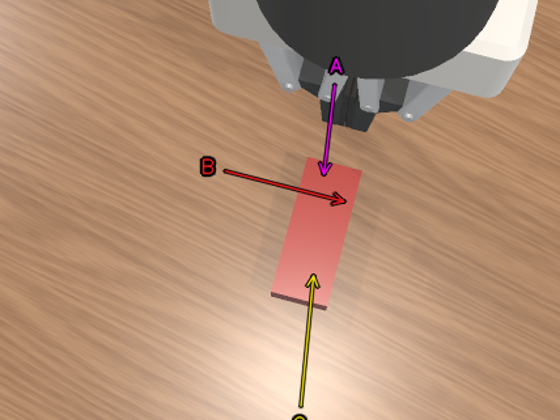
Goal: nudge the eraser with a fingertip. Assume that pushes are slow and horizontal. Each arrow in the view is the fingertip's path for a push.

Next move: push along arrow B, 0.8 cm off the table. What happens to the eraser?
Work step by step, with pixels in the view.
The push goes from [225, 171] to [343, 201].
In the view, it goes mostly right.
The center of mass is at [316, 233].
The push's line passes above the center of mass.
Pushing right, above the center of mass, turns it clockwise.
Answer: It slides, and turns clockwise by about 50° (seen from above).
